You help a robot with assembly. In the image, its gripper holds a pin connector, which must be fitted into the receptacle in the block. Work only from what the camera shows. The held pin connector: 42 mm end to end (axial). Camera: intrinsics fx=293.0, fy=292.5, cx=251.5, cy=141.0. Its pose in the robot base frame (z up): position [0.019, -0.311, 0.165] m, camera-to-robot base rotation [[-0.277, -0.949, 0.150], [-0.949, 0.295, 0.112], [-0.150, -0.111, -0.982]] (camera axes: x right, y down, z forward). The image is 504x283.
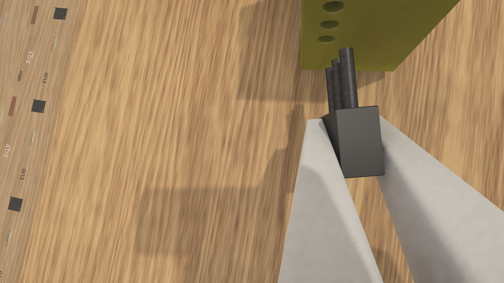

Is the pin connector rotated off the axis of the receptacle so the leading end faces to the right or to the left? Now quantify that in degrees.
Left, 8°
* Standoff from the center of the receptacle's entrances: 13.1 mm
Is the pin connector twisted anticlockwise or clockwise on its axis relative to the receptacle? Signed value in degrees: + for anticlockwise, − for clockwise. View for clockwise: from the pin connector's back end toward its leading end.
-5
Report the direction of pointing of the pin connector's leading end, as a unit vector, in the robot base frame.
[0.97, -0.21, 0.11]
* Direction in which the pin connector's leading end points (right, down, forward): [-0.09, -1.00, 0.01]
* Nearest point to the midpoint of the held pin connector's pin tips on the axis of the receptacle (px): (327, 59)
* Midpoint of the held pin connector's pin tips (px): (337, 59)
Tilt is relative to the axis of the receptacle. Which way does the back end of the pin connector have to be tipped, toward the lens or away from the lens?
Toward the lens
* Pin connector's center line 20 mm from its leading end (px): (342, 112)
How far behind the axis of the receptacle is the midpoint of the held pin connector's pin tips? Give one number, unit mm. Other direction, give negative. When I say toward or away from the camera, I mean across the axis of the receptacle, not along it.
1.0
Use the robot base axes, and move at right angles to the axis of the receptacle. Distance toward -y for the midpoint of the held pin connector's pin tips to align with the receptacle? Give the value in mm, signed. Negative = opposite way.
-3.5
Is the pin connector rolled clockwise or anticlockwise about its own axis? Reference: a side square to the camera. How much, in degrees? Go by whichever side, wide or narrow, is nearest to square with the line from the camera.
Clockwise, 14°
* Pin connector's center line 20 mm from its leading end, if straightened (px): (335, 112)
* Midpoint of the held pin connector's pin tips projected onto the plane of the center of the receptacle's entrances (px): (339, 26)
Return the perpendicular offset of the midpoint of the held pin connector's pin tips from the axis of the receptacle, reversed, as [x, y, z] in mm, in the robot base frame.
[1.3, 3.5, 0.7]
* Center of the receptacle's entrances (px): (329, 25)
